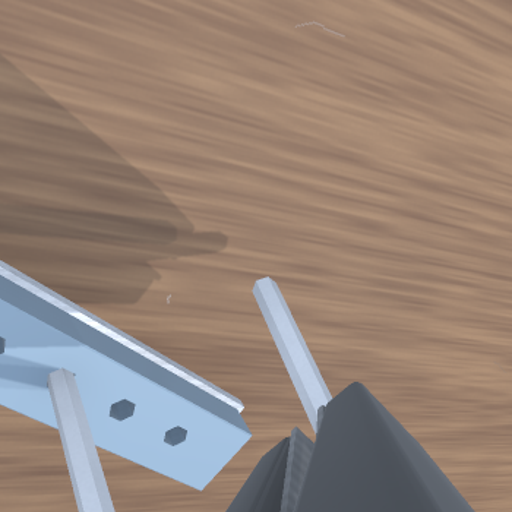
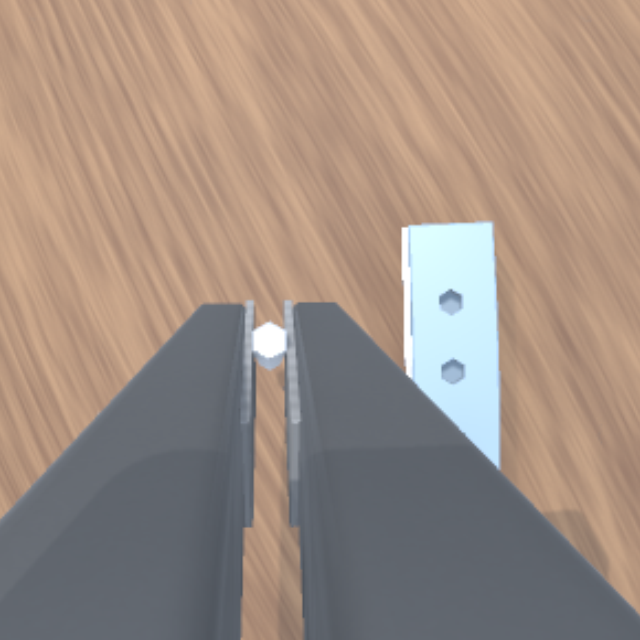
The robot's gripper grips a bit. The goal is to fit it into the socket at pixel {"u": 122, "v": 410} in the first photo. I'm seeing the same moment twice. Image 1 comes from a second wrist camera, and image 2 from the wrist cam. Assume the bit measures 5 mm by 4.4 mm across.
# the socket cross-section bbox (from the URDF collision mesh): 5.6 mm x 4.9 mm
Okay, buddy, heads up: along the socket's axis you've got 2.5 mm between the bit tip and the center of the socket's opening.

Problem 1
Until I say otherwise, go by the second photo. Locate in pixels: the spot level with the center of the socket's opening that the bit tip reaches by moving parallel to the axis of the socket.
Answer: (271, 358)
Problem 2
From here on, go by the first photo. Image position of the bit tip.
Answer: (263, 286)
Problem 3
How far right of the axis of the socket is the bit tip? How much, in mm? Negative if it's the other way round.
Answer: 36.5
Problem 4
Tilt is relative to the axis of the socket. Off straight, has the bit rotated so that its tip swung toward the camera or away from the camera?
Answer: Toward the camera
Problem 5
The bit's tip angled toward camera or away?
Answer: toward
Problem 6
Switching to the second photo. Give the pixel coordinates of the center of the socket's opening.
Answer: (453, 371)
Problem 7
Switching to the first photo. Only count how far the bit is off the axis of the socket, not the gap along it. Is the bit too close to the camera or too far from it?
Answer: Too close
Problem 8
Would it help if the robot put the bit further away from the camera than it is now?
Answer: Yes
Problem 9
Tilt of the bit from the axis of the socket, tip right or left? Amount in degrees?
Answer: 8° right
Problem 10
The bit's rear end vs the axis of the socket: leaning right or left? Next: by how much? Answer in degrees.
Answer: 8° left
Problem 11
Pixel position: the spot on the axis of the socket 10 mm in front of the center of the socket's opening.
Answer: (133, 440)
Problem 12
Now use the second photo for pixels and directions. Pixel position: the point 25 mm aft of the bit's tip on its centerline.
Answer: (269, 353)
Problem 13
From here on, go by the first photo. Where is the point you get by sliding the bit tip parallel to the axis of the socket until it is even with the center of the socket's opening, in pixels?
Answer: (259, 280)
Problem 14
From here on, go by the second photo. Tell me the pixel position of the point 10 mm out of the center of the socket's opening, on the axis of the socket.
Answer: (457, 373)
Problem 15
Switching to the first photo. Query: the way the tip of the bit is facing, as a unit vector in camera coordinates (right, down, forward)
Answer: [-0.35, -0.66, 0.67]
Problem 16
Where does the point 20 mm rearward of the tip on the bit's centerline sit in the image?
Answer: (294, 352)
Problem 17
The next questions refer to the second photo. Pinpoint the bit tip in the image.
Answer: (269, 358)
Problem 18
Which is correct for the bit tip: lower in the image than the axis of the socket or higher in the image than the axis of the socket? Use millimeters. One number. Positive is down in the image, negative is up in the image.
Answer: -3.2
